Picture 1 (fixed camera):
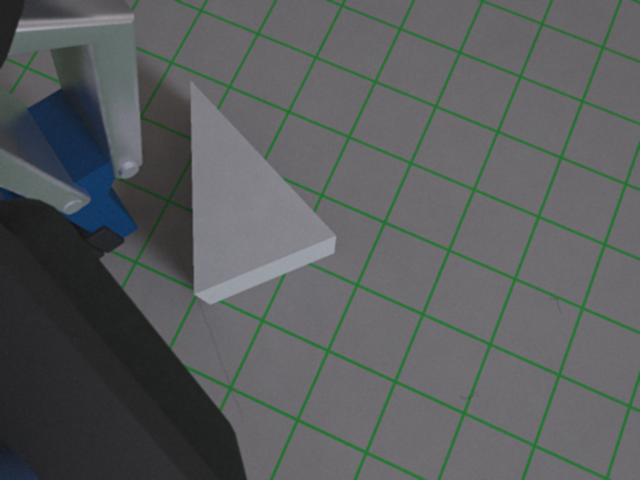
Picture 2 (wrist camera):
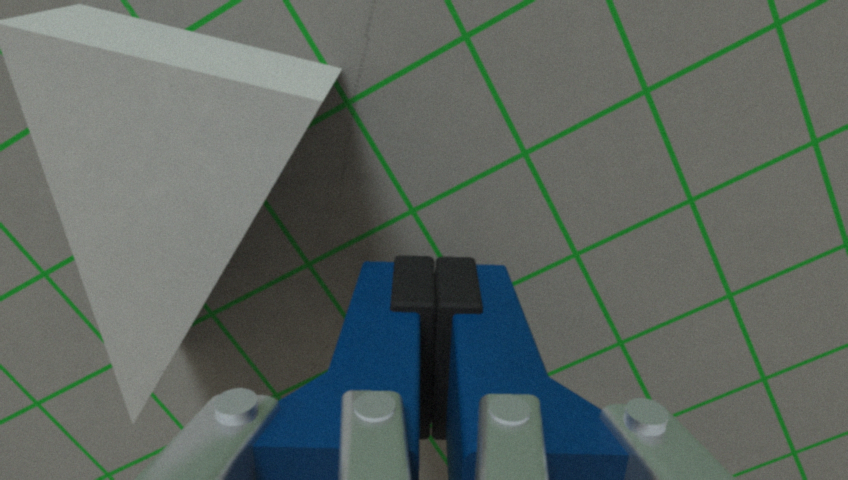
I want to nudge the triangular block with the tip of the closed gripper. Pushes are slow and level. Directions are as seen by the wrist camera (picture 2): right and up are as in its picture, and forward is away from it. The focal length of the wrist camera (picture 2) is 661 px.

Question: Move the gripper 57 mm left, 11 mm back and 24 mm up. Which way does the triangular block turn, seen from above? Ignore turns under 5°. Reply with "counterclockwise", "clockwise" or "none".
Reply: clockwise
